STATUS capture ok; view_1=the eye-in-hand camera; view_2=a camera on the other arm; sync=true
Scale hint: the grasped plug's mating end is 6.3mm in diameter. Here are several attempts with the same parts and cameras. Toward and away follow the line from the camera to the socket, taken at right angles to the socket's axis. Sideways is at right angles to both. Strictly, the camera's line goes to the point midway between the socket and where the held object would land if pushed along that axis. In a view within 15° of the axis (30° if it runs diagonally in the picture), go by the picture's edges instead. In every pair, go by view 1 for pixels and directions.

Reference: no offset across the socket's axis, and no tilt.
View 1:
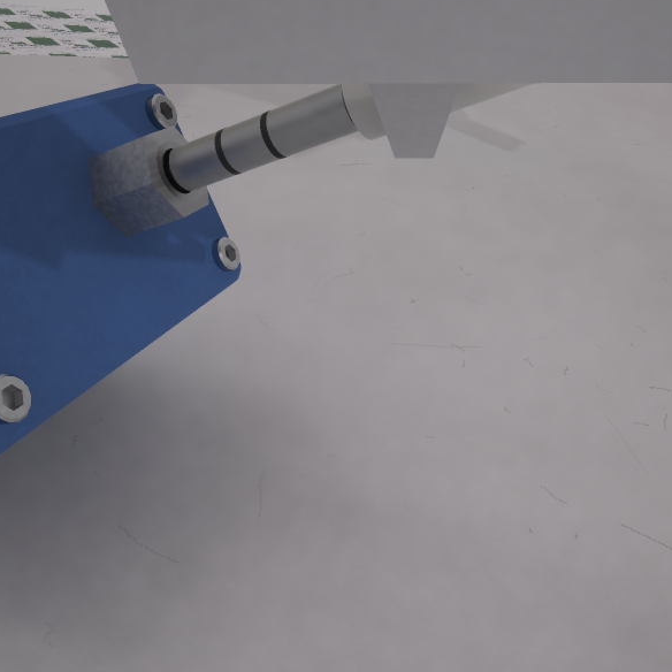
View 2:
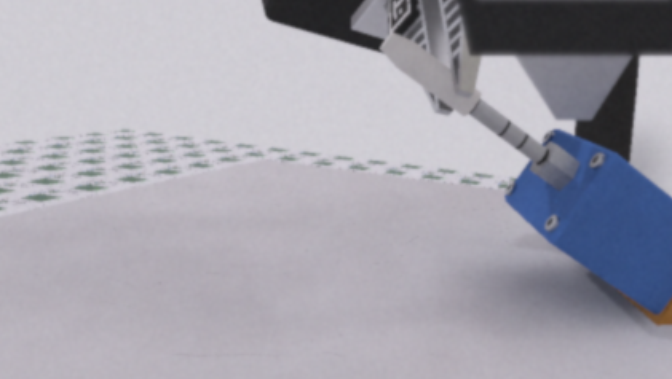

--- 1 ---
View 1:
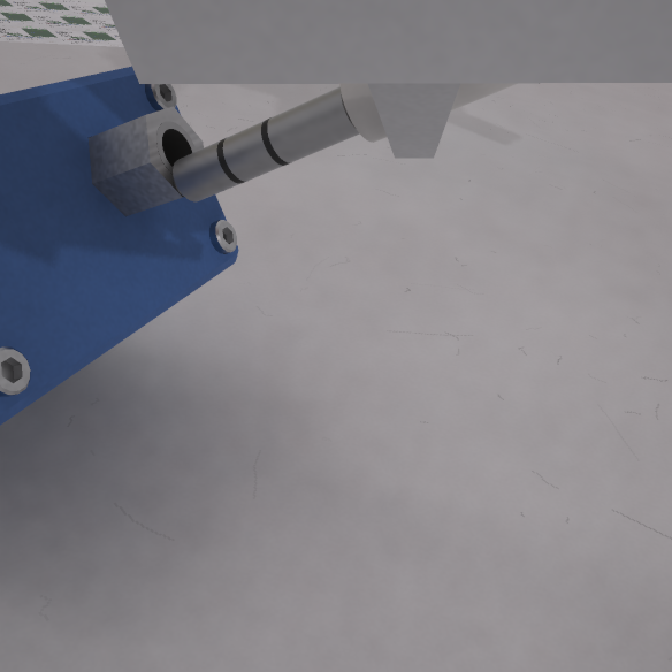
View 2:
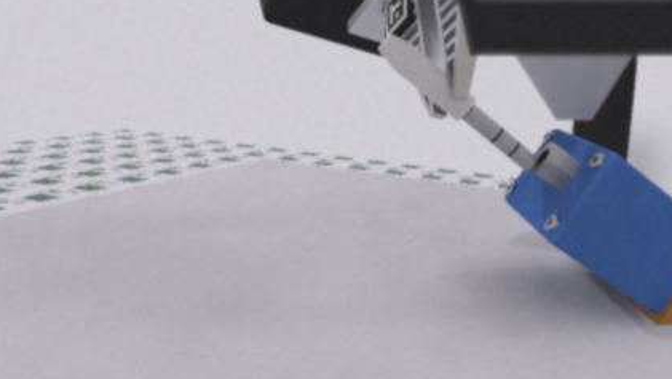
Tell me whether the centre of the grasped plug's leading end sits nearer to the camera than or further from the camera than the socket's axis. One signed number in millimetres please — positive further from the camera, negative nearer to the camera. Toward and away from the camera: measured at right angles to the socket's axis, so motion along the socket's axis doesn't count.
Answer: -2.0

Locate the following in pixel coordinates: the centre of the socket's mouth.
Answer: (178, 151)

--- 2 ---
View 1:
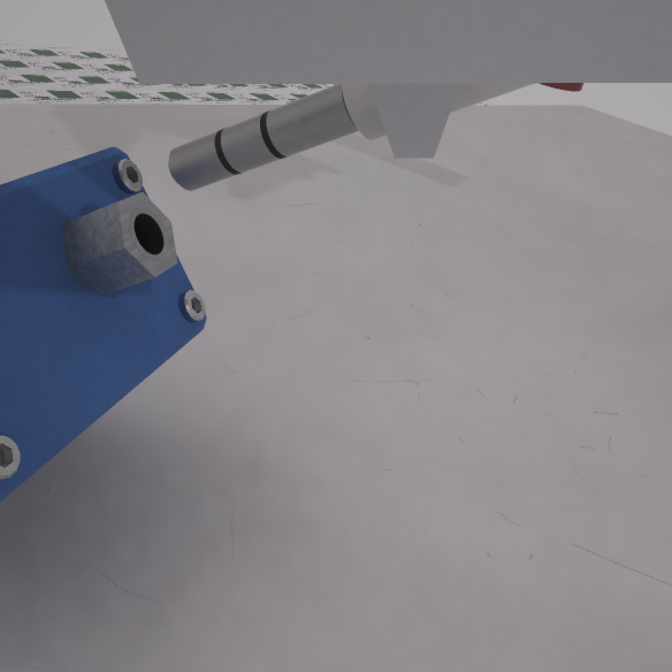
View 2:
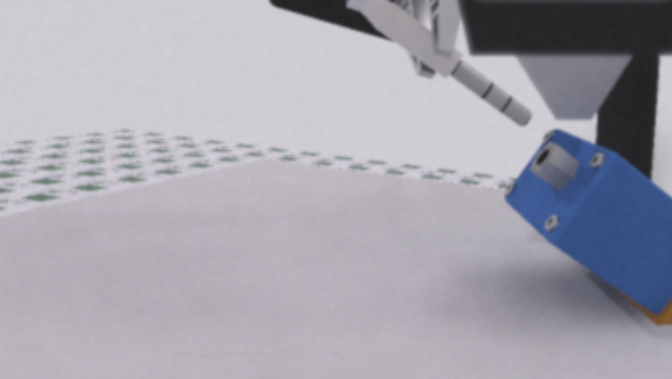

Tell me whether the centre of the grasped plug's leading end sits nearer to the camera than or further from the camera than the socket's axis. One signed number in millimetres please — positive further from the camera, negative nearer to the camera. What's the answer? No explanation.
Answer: -2.7

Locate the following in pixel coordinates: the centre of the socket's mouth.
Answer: (149, 234)
